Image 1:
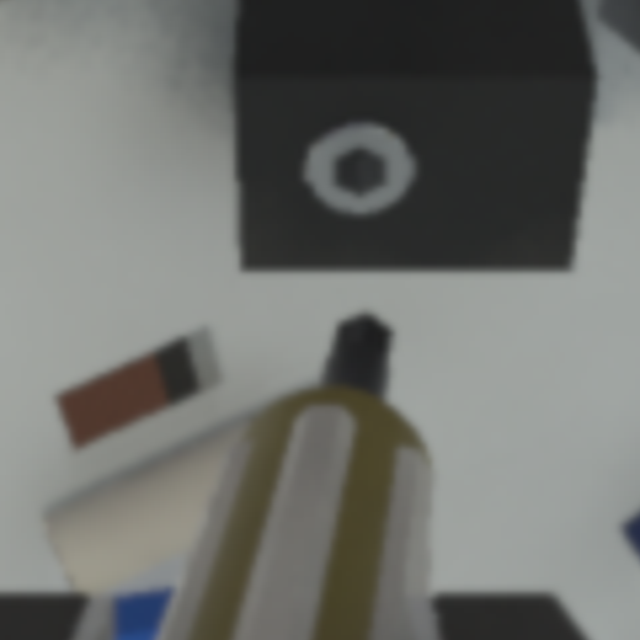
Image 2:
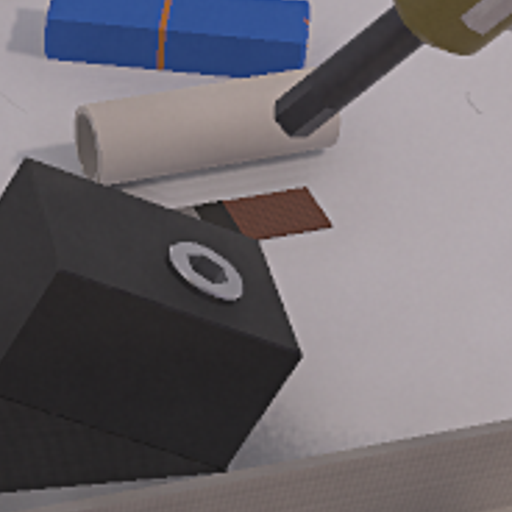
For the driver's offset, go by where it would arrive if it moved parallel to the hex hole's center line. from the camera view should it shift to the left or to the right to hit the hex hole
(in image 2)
to the right
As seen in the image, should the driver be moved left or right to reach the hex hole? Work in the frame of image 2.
Right
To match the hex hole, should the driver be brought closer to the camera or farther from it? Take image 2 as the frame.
Closer
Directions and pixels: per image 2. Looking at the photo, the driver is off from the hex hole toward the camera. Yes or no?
No
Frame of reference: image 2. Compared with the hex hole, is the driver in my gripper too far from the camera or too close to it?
It's too far from the camera.
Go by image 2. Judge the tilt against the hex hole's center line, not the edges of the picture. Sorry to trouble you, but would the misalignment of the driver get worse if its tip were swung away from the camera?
Yes
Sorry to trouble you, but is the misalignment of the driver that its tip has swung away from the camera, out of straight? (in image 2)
Yes
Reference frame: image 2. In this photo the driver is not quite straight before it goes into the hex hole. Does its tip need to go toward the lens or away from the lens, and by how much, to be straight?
Toward the lens, 12.9°
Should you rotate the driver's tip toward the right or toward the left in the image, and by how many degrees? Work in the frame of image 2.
Toward the right, 14.7°
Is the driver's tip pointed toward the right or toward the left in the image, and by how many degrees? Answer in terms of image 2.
Toward the left, 14.7°
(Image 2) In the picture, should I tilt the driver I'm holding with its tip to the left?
No
